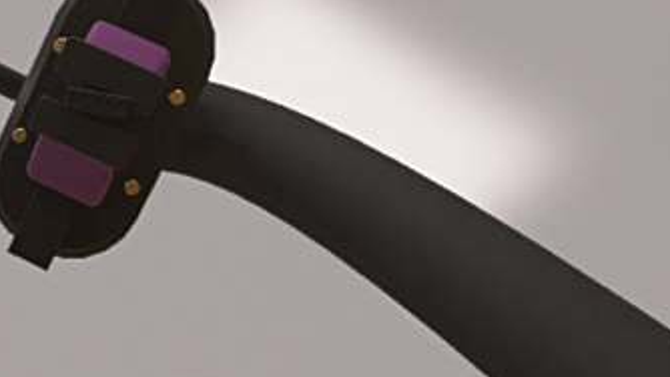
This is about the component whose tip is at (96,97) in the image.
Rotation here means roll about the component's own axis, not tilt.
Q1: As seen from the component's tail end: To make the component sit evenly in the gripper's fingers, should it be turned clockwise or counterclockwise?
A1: counterclockwise
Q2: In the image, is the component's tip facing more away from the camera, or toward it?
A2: toward
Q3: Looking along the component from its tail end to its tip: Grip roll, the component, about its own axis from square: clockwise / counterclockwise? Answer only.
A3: clockwise
